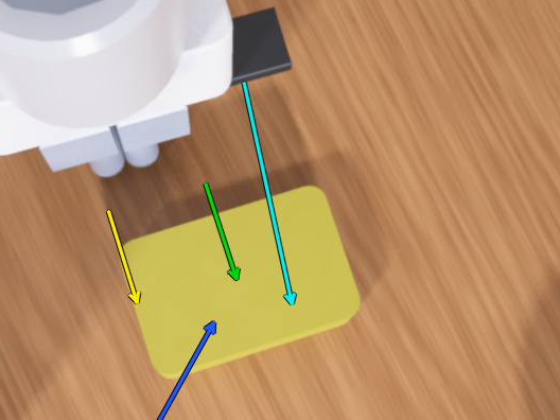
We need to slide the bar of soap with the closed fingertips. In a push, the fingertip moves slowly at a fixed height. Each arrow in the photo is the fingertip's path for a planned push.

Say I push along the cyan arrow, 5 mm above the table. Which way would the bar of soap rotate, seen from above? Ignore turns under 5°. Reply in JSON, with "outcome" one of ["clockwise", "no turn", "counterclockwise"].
{"outcome": "clockwise"}
